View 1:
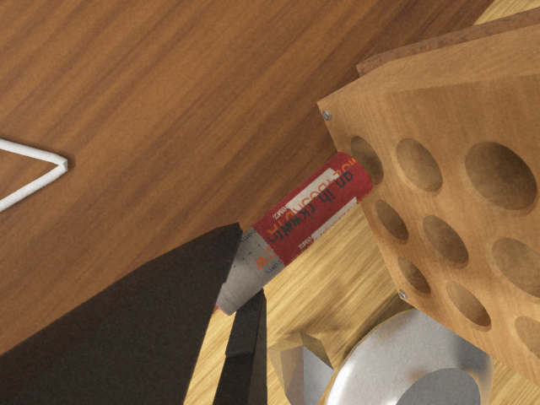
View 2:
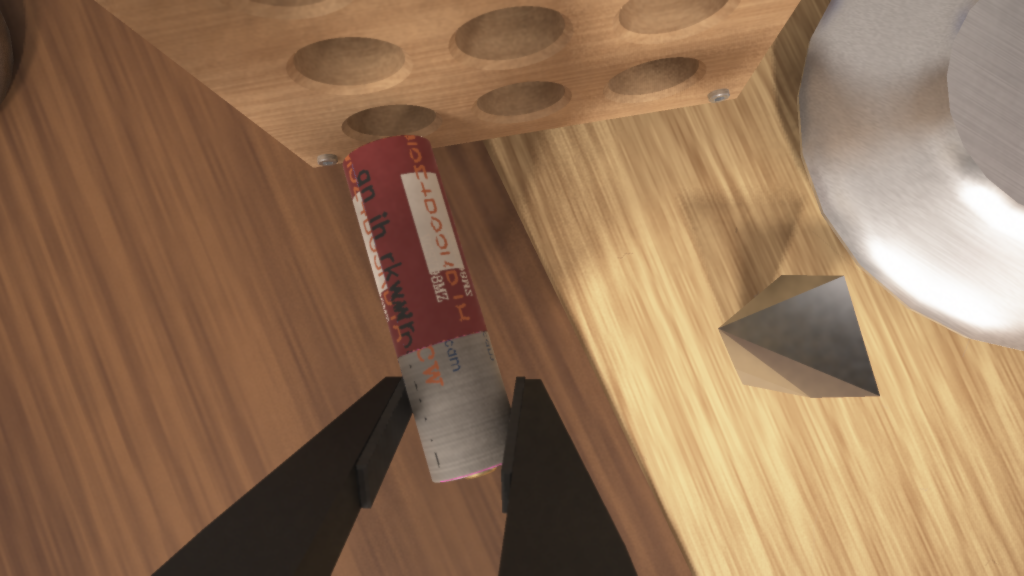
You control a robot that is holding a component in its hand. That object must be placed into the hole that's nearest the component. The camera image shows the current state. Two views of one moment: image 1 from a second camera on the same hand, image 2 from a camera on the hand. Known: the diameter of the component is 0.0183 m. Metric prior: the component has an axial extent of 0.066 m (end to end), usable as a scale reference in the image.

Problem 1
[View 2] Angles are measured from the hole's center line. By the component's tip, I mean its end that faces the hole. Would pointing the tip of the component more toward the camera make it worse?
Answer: No
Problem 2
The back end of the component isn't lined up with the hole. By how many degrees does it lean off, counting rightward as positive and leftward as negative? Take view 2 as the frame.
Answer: +9°
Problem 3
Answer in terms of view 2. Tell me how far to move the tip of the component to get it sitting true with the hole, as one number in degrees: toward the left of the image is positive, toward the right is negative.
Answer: -9°
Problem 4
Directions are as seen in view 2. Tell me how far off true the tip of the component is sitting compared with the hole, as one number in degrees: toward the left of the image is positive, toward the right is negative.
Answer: 9°
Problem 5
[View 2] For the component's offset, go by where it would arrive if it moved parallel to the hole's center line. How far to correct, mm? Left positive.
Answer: -1.9 mm
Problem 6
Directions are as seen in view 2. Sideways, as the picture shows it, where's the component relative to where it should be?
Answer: Too far left
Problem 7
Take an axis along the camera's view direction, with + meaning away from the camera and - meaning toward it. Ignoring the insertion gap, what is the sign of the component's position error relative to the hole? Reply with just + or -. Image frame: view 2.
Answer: -
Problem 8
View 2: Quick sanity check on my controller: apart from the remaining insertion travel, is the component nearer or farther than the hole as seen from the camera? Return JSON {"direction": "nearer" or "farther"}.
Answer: {"direction": "nearer"}
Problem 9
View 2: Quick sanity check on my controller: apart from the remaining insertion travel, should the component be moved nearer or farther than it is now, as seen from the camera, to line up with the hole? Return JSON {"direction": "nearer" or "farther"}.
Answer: {"direction": "farther"}
